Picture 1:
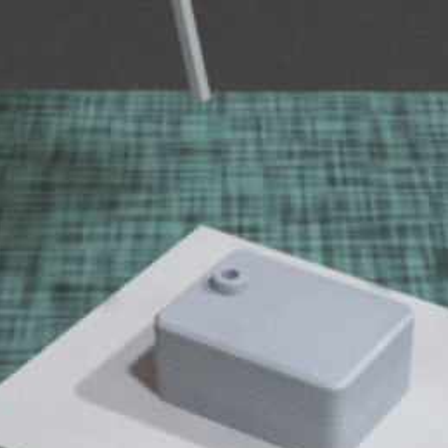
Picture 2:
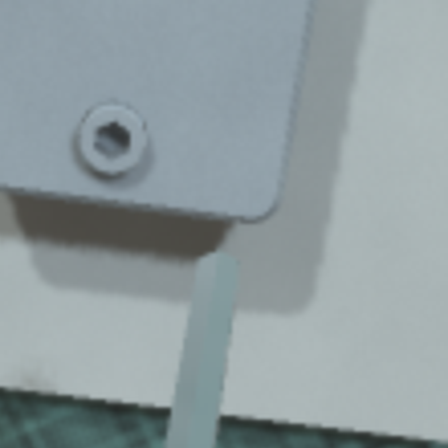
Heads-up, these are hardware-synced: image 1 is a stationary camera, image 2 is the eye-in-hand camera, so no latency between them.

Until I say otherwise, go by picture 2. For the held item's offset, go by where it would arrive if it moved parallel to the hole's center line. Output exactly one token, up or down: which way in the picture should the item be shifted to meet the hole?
up
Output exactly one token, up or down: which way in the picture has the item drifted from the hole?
down
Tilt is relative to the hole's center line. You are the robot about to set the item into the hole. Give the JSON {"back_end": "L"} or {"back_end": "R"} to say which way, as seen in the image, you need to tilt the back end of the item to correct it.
{"back_end": "R"}
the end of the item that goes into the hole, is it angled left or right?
right
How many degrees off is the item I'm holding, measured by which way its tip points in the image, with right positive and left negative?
7°
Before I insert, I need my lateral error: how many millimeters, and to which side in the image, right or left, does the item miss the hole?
12.0 mm, right
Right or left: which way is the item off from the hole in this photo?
It's off to the right.
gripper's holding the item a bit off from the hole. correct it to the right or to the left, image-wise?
to the left
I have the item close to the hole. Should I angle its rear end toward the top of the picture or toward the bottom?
Top
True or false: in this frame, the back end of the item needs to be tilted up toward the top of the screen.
True
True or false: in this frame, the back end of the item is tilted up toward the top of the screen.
False
